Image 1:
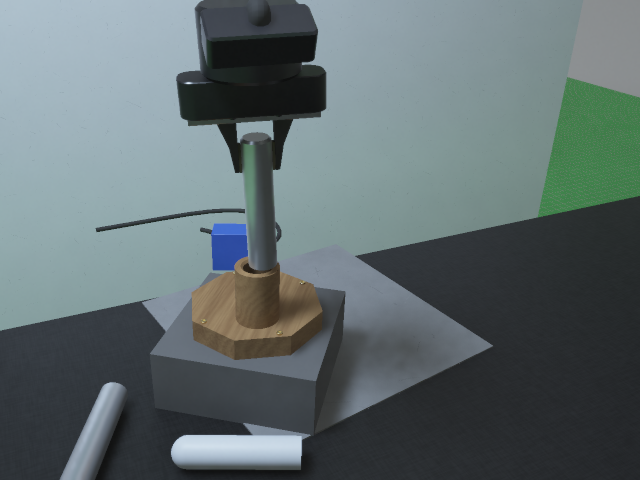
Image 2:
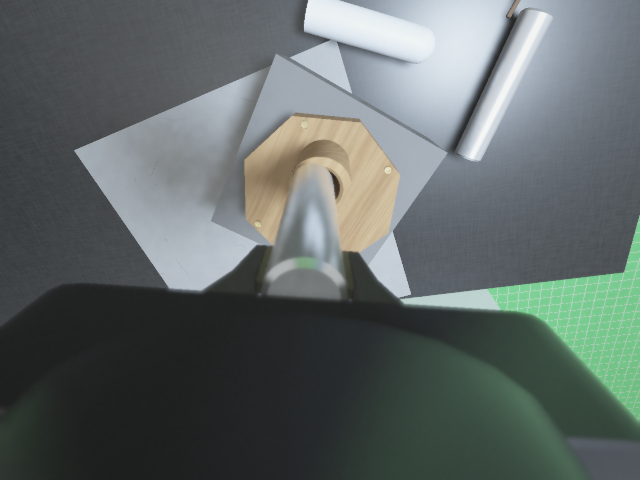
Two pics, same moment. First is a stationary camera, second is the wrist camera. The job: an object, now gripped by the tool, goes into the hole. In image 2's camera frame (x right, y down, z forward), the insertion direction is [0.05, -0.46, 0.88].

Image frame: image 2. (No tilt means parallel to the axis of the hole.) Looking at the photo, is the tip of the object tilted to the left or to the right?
To the left.
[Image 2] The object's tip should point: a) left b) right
b
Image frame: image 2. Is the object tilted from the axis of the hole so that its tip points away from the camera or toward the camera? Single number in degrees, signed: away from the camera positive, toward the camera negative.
3
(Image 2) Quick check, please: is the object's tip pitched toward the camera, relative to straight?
No
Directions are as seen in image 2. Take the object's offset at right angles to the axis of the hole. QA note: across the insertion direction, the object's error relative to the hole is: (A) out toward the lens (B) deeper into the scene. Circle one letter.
A
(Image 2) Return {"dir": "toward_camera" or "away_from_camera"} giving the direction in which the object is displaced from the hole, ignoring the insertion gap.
{"dir": "toward_camera"}
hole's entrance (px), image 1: (257, 265)
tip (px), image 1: (263, 264)
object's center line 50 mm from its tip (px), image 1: (260, 212)
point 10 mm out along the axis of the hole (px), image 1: (257, 255)
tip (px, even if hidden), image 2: (312, 183)
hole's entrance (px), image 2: (319, 189)
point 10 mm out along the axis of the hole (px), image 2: (318, 194)
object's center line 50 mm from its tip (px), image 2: (310, 213)
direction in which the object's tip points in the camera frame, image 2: [0.00, -0.44, 0.90]
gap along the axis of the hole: 2.9 mm
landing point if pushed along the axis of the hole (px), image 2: (312, 181)
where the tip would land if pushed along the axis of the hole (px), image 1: (263, 267)
